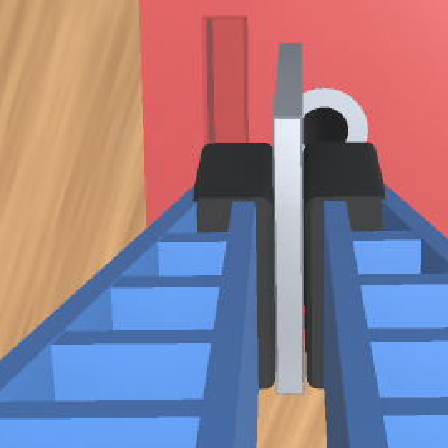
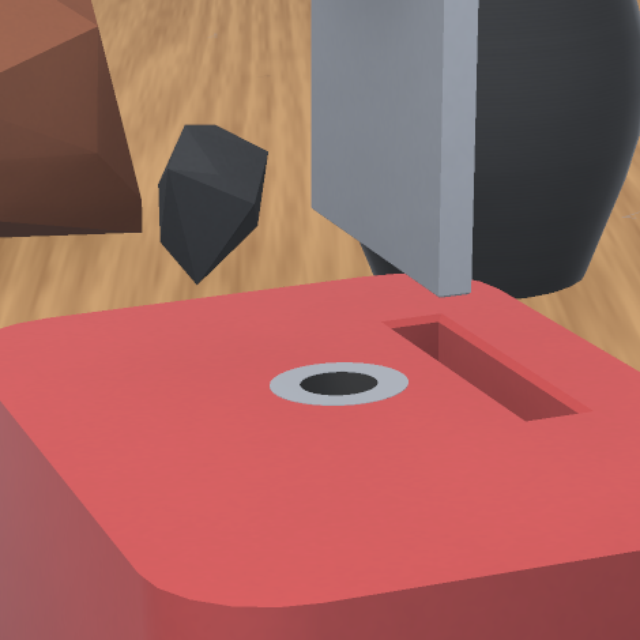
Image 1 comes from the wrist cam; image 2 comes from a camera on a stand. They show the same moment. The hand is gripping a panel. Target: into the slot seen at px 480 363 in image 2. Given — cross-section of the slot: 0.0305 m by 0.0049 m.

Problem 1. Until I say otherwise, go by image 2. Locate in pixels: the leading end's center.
(386, 249)

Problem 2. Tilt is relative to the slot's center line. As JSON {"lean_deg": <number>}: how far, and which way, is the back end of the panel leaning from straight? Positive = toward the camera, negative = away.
{"lean_deg": 2}

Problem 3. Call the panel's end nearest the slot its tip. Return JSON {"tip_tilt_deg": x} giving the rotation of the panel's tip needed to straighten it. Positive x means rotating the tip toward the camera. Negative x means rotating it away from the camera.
{"tip_tilt_deg": 2}

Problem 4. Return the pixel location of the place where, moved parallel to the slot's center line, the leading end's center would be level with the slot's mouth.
(388, 378)

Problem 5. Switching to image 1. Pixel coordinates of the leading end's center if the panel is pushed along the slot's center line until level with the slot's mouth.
(291, 127)

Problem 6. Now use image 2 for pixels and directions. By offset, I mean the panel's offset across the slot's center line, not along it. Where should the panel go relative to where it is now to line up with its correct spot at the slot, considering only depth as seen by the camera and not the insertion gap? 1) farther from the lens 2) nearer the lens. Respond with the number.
1

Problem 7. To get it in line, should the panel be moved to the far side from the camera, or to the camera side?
To the far side from the camera, 3.8 mm.

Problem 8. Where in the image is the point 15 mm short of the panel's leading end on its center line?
(388, 73)

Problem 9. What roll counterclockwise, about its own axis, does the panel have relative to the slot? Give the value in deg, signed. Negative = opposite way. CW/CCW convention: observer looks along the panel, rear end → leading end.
+1

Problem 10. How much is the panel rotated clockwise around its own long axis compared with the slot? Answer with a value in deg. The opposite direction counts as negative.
-1

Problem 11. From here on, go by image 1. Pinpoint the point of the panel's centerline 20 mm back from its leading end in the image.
(290, 203)

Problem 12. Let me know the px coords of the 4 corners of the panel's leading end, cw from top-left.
(279, 42), (302, 42), (303, 259), (281, 259)

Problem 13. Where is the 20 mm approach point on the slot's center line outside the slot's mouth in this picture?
(218, 179)

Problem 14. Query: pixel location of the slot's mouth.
(226, 130)

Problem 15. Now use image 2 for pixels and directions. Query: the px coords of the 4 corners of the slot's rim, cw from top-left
(389, 322), (438, 315), (584, 410), (529, 418)

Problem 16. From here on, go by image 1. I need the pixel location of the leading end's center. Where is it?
(291, 153)

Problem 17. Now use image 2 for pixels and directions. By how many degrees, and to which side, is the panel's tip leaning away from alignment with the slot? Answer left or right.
2 degrees, left

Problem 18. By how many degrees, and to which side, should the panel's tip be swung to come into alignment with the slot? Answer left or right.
2 degrees, right

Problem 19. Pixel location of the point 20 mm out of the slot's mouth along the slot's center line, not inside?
(480, 137)

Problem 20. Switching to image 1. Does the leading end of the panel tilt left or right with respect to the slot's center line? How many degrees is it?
1° right

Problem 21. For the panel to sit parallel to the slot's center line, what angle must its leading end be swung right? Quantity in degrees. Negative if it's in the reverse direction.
-1

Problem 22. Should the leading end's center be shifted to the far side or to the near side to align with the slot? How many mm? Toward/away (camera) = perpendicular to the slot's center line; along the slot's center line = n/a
1.1 mm to the far side
